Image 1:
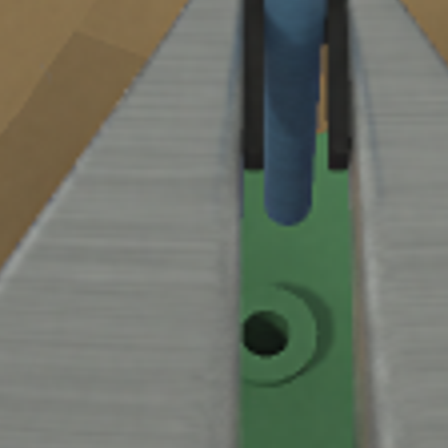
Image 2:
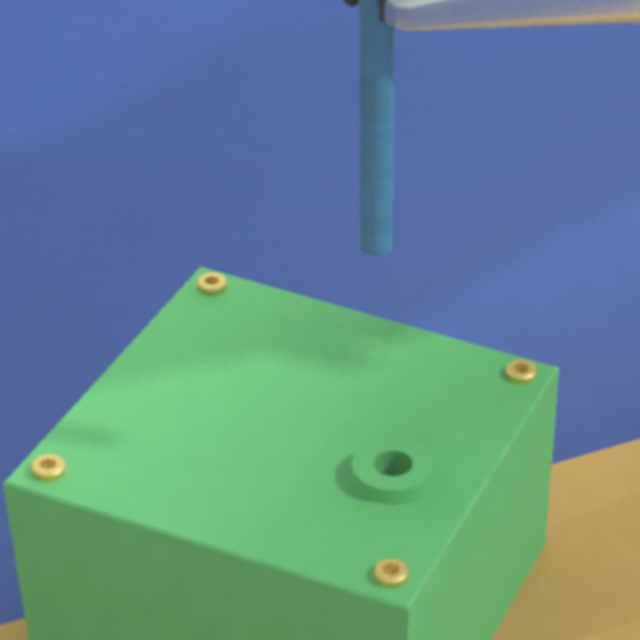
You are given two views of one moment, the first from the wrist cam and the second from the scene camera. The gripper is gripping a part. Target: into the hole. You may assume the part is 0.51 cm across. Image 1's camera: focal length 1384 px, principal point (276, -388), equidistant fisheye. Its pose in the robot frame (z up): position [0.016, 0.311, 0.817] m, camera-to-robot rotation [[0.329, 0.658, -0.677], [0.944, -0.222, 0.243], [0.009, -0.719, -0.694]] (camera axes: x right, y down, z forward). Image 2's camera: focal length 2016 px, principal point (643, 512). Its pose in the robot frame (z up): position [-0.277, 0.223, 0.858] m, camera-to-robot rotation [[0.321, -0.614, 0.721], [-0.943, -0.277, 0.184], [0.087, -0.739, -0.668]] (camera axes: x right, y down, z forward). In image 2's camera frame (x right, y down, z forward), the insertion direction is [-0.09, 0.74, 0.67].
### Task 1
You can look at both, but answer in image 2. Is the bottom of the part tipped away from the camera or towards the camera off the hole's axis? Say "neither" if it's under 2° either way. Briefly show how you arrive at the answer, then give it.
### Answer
Bottom at (376, 246)
30 mm back along its center line: (376, 77)
If it were straight, that would be at (375, 77)
The difference has a component of 0.1 px towards the camera
At about 3.51 px/mm, that's 0.1 / 3.51 = 0.0 mm
Its top leans asin(0.0 / 30) = 0° that way
Answer: neither
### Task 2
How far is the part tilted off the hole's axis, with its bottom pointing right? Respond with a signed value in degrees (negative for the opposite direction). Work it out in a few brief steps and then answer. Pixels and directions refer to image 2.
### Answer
Bottom at (376, 246)
30 mm back along its center line: (376, 77)
If it were straight, that would be at (375, 77)
The difference has a component of 0.9 px right
At about 6.87 px/mm, that's 0.9 / 6.87 = 0.1 mm
Its top leans asin(0.1 / 30) = 0° that way
Answer: 0
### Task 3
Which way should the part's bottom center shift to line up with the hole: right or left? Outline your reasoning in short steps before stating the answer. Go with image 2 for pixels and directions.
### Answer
Bottom at (376, 246), hole at (393, 463)
Gap along the axis ≈ 44.7 mm
Pushed straight in, it lands at (376, 461)
Its miss has a component of 16.6 px left
Scale that way ≈ 5.87 px/mm
Offset = 16.6 / 5.87 = 2.8 mm
Answer: right
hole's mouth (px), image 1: (265, 333)
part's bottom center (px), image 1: (287, 204)
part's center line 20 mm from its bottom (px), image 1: (290, 128)
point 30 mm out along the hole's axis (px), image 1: (266, 262)
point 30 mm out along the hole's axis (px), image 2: (393, 323)
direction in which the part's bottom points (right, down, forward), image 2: [-0.09, 0.74, 0.67]
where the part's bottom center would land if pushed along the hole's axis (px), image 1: (282, 322)
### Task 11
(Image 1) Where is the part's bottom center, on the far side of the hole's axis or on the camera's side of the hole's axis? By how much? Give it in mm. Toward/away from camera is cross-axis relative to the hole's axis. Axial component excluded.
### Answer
1.8 mm to the far side
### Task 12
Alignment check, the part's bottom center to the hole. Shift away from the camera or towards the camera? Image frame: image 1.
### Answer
towards
